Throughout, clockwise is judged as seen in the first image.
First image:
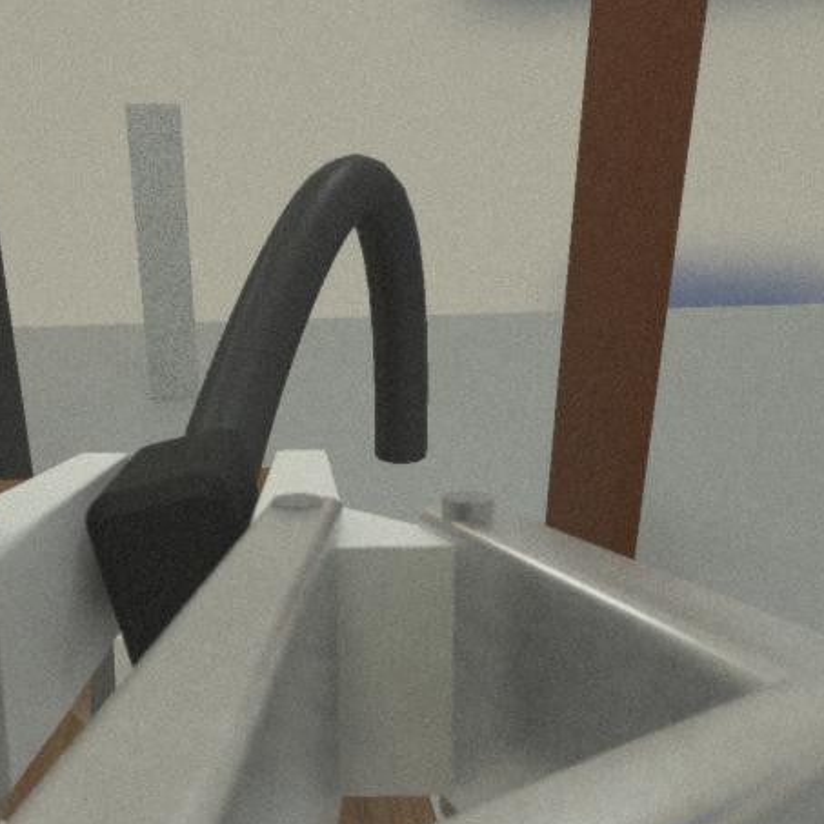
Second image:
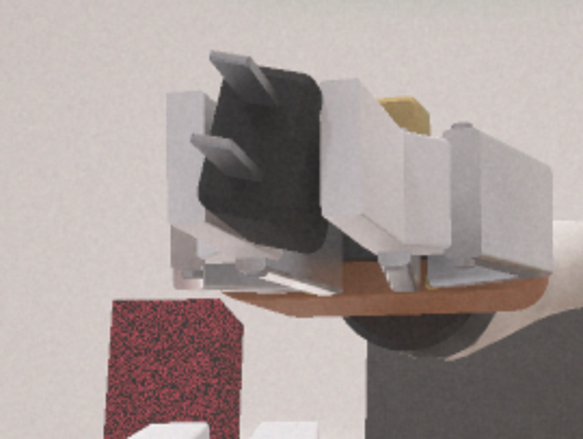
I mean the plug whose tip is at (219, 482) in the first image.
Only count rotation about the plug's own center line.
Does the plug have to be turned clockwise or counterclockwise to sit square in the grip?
clockwise
